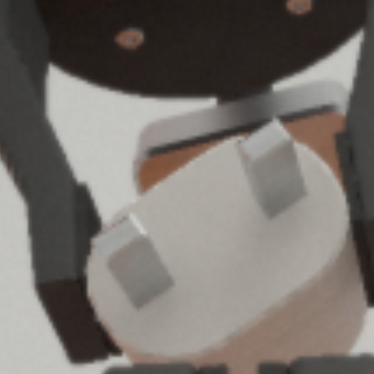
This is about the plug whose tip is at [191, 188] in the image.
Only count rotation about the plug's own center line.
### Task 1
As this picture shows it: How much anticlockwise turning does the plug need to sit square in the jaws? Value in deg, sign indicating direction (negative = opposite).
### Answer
-25
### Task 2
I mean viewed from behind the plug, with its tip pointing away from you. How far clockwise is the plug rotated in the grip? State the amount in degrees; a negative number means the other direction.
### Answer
25
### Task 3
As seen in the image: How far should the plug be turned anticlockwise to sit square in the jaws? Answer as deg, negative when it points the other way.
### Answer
-25
